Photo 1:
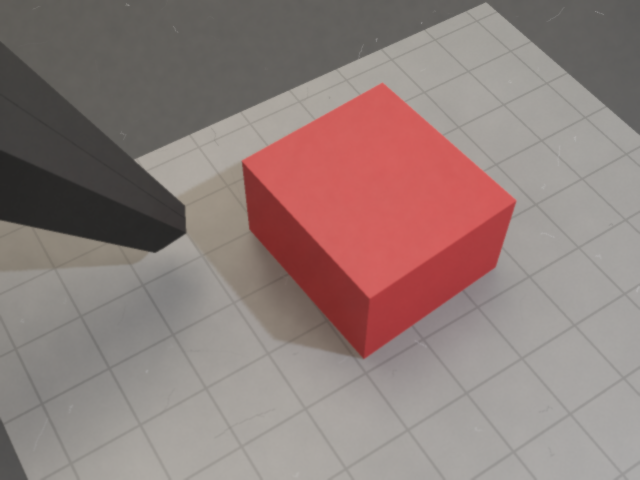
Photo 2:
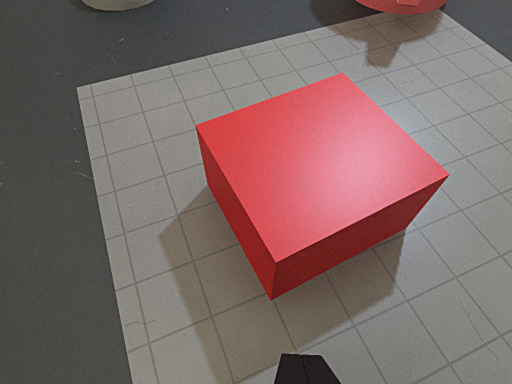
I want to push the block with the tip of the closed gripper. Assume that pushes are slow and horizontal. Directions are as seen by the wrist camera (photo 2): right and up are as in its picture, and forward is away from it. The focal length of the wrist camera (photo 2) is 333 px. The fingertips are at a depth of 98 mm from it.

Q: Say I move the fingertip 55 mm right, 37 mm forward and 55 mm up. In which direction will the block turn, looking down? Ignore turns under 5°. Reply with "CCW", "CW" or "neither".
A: CCW

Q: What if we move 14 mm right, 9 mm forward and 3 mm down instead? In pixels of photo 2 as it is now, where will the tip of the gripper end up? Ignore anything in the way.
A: (339, 369)

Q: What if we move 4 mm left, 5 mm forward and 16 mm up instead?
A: (283, 315)
